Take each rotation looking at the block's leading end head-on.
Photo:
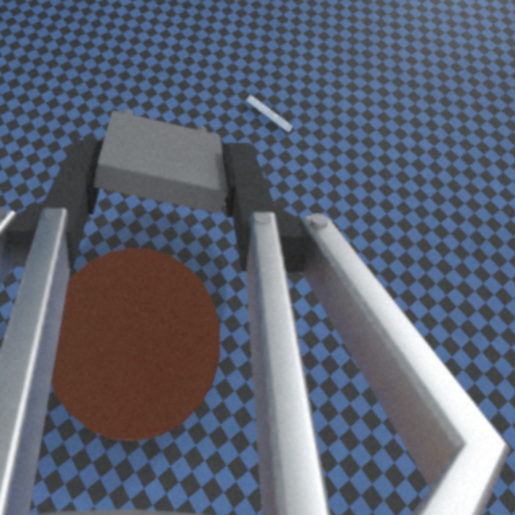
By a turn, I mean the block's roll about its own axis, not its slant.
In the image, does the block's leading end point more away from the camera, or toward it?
Away
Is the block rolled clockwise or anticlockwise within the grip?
Anticlockwise
